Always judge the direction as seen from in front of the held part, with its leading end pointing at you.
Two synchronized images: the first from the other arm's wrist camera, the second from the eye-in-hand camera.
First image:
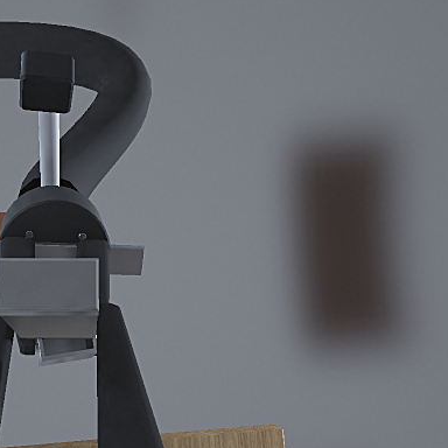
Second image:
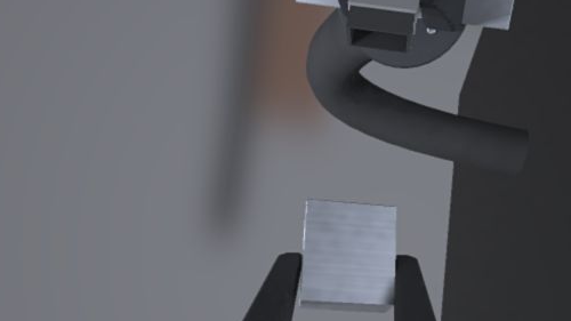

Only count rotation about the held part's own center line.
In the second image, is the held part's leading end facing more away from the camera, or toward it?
Away
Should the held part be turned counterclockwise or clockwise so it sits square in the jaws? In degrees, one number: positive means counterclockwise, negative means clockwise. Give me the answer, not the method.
-10
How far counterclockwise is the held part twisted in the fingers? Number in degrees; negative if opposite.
+10
